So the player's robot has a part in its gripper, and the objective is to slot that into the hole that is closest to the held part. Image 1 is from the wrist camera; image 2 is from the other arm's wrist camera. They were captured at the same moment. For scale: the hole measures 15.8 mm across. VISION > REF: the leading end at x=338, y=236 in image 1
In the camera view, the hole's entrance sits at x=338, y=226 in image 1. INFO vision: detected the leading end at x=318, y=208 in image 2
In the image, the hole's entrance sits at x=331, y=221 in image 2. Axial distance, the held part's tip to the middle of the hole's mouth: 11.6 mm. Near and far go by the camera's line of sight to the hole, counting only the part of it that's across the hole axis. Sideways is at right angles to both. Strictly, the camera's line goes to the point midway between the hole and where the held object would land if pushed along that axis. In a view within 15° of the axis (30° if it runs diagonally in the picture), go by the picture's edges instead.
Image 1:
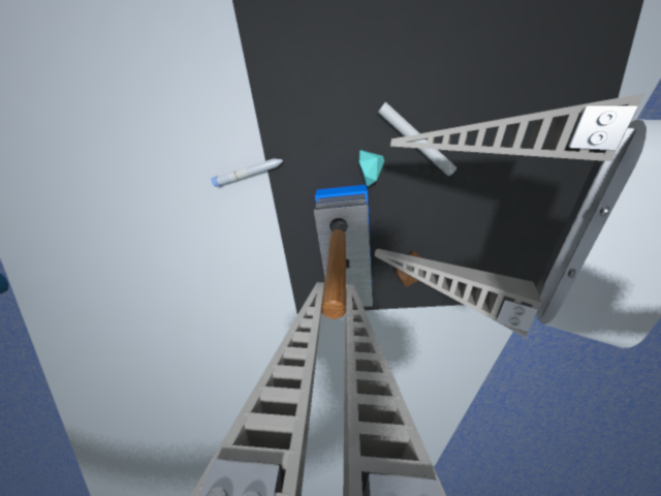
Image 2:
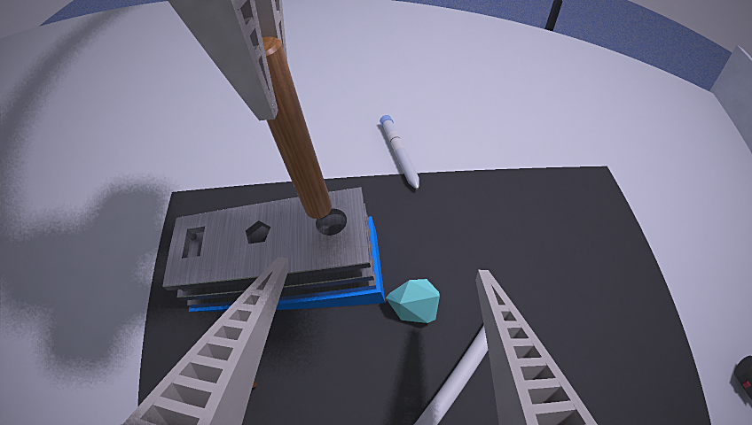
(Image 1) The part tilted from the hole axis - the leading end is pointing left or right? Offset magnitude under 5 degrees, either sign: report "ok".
ok
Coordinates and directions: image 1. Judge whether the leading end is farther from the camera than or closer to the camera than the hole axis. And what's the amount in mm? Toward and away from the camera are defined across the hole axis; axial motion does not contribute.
3 mm farther
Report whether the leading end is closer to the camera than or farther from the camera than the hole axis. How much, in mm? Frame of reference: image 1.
3 mm farther
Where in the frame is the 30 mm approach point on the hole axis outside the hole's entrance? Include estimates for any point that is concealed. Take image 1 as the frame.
x=337, y=243
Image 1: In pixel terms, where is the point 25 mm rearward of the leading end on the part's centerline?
x=337, y=251
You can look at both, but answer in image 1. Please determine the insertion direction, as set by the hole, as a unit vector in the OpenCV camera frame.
[0.06, -0.50, 0.86]
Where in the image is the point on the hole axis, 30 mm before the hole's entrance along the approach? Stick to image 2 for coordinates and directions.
x=316, y=183
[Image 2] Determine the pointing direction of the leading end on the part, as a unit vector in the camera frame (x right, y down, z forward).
[0.10, 0.56, 0.82]
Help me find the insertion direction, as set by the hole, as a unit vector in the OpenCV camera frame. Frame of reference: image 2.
[0.11, 0.57, 0.82]
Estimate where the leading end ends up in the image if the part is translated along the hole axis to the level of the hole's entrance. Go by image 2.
x=324, y=221
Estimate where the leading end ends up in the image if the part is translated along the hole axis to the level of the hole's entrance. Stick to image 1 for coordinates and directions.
x=338, y=229
